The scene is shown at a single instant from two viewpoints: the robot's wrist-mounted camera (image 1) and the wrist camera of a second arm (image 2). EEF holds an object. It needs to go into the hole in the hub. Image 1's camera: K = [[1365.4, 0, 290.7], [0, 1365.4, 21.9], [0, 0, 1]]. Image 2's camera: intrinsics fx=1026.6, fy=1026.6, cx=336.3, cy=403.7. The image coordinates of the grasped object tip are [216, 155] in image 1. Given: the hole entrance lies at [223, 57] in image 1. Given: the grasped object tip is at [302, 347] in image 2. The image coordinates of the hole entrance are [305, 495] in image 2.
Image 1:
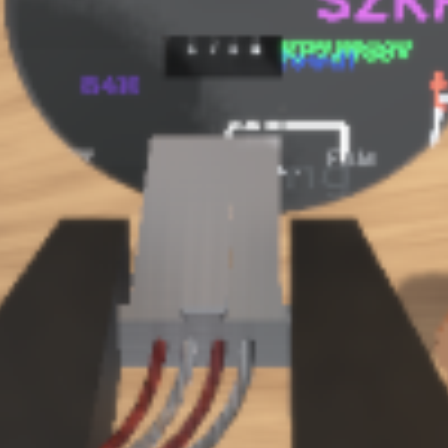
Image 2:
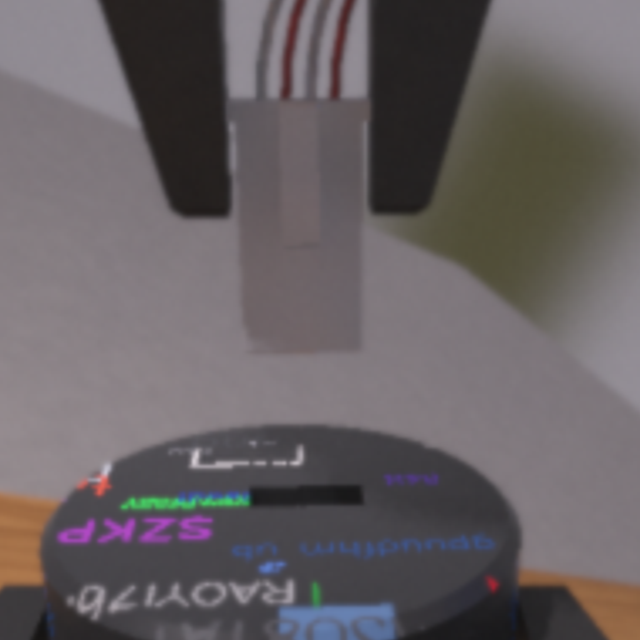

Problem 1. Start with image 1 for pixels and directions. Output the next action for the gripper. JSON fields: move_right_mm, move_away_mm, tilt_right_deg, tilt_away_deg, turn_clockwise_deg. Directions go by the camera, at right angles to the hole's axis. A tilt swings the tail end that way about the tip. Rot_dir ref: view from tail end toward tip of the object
{"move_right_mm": 0.0, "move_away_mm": 0.0, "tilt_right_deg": 0, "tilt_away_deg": 0, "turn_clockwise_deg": 0}
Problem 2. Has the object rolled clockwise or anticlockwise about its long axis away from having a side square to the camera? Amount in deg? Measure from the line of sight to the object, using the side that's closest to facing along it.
Anticlockwise, 4°
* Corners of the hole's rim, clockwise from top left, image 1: [162, 36], [282, 36], [282, 77], [164, 77]
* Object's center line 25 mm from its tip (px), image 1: [205, 331]
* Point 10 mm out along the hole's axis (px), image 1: [219, 108]
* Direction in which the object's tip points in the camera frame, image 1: [-0.01, -0.52, 0.85]
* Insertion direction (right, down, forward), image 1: [-0.01, -0.52, 0.85]
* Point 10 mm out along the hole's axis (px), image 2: [304, 416]
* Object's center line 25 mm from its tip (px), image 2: [298, 115]
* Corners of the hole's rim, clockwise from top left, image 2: [249, 487], [361, 484], [364, 504], [247, 507]
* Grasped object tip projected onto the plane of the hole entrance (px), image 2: [305, 495]
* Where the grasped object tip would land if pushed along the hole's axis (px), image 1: [223, 57]
